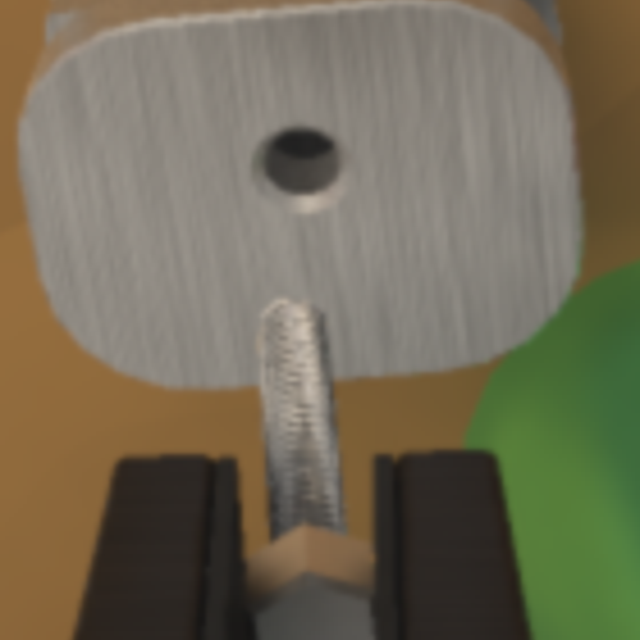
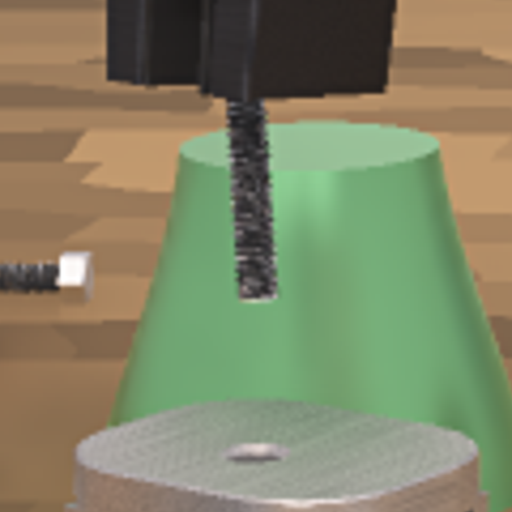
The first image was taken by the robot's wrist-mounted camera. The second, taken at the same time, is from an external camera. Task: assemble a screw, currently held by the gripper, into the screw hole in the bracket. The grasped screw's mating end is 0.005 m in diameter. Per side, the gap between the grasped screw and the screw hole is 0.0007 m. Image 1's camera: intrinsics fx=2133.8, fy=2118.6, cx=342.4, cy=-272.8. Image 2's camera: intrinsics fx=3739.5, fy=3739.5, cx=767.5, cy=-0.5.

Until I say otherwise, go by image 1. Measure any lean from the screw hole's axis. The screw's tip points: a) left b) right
a

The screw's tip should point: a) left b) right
b

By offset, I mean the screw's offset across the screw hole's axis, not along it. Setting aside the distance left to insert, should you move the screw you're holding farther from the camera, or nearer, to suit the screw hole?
Nearer

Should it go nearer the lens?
Yes
